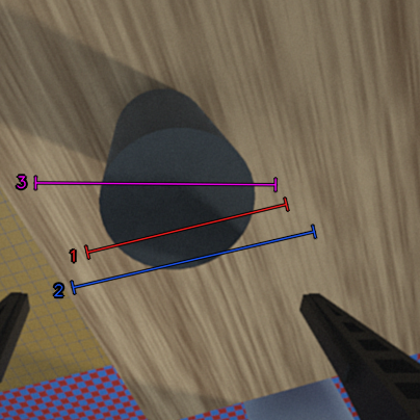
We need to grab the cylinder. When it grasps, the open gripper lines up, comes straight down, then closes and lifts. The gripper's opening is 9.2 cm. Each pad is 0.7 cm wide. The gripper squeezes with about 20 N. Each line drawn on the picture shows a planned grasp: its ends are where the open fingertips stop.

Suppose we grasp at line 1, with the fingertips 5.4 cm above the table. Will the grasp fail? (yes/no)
yes
